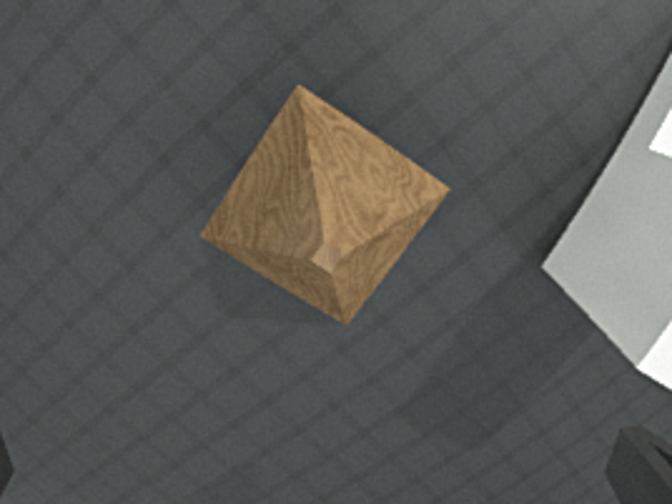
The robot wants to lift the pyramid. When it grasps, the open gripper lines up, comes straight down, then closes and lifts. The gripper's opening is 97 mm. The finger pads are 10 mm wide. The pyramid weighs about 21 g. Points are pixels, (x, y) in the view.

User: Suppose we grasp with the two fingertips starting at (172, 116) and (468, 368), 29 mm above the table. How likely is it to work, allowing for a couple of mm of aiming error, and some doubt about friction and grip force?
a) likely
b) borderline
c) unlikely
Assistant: b
